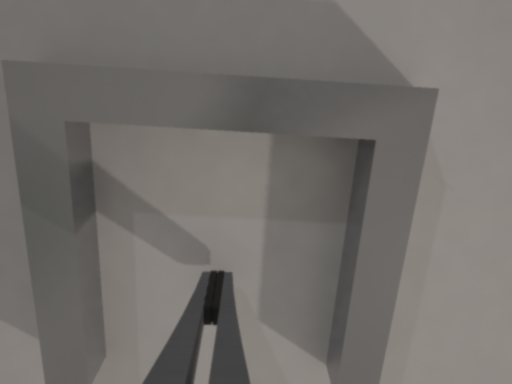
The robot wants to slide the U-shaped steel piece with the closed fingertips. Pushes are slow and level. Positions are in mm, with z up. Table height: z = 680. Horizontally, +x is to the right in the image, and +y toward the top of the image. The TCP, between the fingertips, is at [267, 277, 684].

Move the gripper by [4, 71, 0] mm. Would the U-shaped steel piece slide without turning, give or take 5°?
Yes
